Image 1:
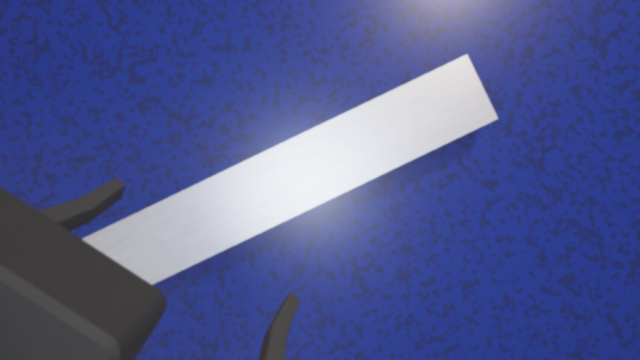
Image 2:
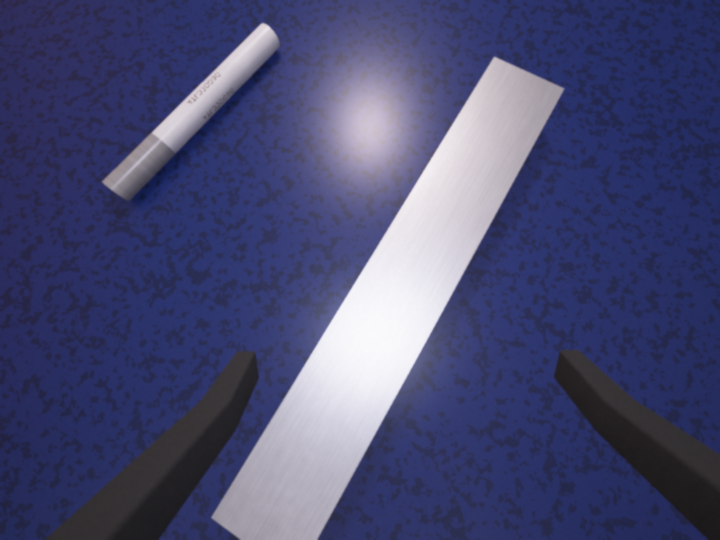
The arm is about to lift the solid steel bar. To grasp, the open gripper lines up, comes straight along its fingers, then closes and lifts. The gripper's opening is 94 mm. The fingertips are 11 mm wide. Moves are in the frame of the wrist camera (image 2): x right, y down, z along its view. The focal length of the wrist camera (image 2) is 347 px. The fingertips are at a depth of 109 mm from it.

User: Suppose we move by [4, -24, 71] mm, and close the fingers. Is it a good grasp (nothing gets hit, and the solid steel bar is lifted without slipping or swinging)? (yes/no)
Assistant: no
